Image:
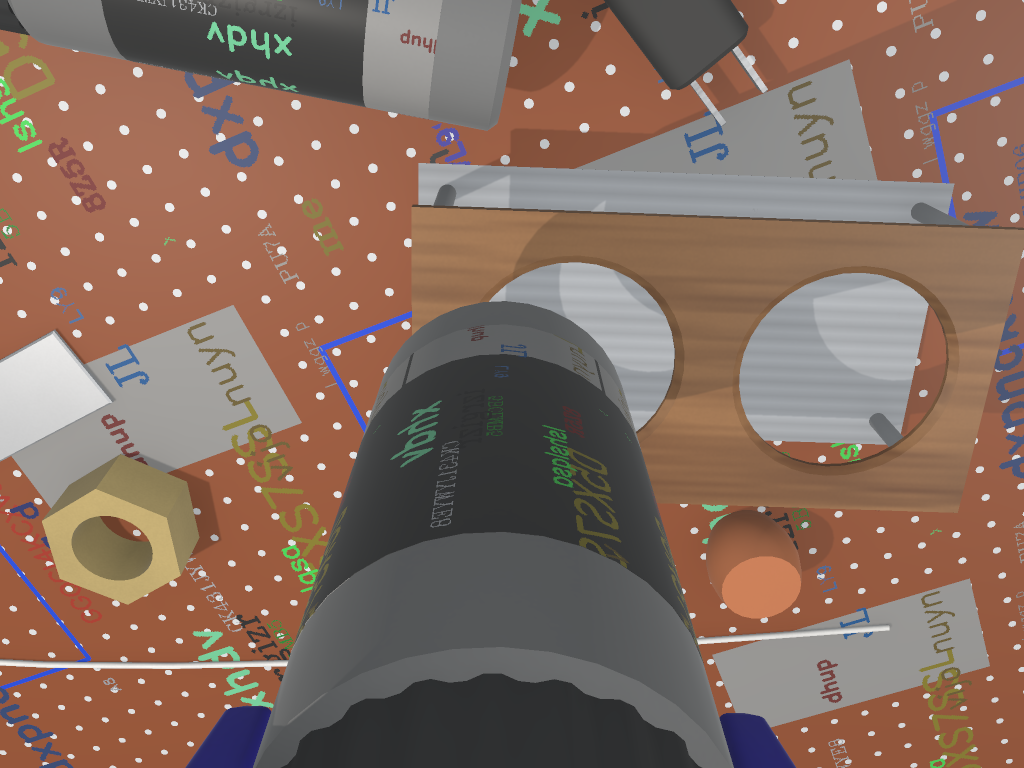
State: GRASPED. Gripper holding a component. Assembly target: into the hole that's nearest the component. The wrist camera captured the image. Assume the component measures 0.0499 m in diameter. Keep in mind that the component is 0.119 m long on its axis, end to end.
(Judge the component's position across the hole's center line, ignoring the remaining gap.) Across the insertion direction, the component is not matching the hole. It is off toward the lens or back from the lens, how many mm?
Toward the lens, 7.1 mm.
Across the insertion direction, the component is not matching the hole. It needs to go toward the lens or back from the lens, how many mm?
Back from the lens, 7.1 mm.
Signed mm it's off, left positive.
16.3 mm
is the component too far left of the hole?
yes
